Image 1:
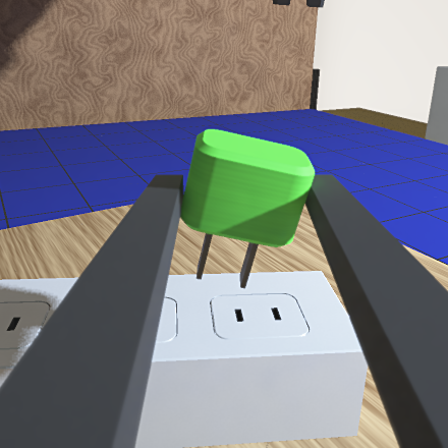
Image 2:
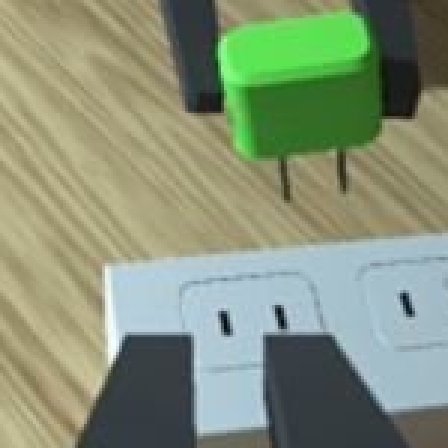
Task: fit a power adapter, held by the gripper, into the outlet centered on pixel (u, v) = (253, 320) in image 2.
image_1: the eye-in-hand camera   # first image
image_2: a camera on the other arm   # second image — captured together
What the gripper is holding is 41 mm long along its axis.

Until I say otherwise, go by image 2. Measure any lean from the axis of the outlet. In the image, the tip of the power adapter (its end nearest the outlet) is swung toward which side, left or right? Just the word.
right

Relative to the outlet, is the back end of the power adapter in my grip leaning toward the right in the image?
No

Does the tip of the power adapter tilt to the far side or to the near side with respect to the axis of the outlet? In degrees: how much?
1.2° to the near side

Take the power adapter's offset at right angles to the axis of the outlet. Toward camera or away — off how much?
20.4 mm away from the camera.

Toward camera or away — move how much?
20.4 mm toward the camera.

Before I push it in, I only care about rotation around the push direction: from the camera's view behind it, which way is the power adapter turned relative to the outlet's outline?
Clockwise

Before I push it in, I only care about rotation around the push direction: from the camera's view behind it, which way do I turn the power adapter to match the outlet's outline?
Counterclockwise

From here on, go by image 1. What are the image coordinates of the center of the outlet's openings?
[257, 314]

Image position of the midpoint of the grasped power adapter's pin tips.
[220, 278]

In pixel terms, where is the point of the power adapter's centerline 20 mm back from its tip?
[237, 217]

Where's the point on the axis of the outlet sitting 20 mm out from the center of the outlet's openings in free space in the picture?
[260, 261]

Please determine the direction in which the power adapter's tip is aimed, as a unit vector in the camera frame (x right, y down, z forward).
[-0.23, 0.90, 0.36]

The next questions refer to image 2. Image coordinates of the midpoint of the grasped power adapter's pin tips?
[314, 188]

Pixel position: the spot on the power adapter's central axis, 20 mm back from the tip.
[306, 120]

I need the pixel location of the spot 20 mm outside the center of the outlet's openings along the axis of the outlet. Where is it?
[261, 264]

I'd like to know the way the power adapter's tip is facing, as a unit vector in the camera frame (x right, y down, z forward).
[0.17, 0.62, 0.77]

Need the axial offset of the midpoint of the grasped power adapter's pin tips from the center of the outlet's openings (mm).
24.1

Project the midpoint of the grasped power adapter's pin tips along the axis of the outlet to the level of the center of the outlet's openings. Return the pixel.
[302, 257]

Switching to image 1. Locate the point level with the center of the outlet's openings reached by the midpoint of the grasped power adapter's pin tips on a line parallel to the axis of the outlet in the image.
[218, 348]

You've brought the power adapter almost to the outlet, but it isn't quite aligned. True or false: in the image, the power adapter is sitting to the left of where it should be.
True

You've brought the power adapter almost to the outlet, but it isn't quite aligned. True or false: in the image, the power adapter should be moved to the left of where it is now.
False

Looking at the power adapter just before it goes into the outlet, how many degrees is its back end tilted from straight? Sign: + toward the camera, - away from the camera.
+3.2°
